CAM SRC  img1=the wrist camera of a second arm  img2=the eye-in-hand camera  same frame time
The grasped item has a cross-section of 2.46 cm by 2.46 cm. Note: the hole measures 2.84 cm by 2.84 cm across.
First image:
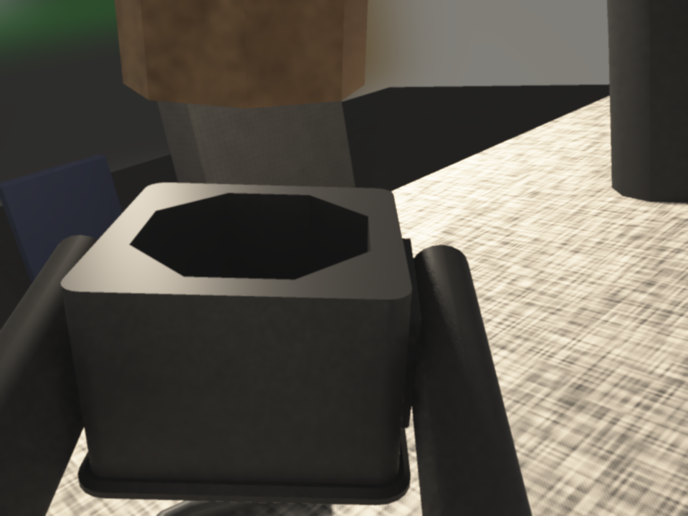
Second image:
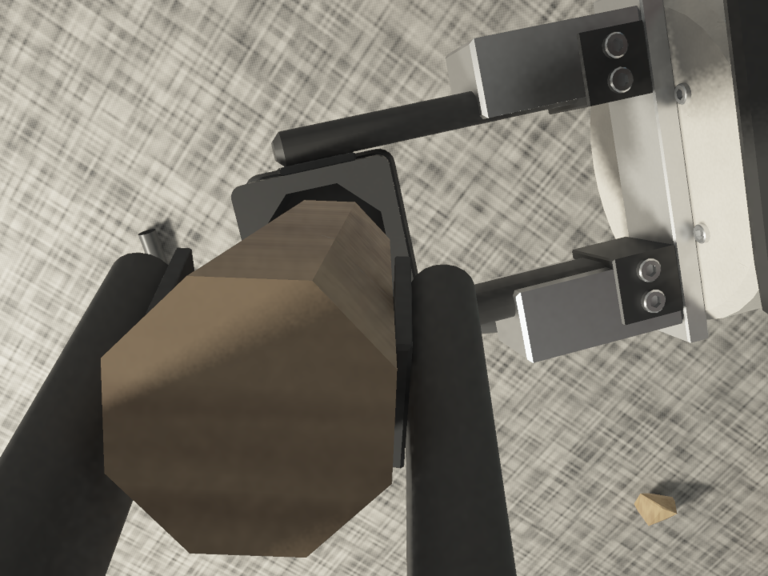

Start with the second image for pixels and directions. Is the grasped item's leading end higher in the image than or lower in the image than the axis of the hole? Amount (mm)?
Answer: higher, 0.1 mm

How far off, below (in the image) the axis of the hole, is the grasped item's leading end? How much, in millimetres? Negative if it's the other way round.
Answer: -0.1

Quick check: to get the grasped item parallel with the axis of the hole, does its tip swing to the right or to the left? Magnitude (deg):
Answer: 0°

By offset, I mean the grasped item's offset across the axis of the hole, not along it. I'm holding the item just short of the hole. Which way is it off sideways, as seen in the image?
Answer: Right.
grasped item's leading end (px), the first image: (246, 84)
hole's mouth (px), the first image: (256, 229)
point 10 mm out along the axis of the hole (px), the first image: (254, 151)
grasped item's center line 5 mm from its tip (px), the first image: (245, 37)
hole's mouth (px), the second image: (325, 249)
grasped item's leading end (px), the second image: (328, 261)
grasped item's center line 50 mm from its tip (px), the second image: (301, 316)
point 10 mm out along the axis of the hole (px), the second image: (321, 256)
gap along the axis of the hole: 18.2 mm
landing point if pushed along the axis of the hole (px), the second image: (334, 249)
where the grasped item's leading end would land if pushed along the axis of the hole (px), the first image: (251, 235)

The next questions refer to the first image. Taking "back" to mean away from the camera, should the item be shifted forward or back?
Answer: back
